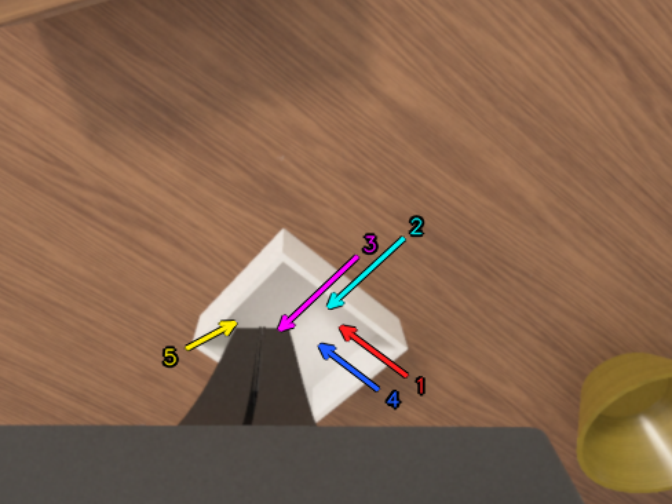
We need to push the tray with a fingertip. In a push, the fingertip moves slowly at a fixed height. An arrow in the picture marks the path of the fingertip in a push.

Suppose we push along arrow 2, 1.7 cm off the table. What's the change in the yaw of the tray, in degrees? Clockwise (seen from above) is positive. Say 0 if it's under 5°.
0
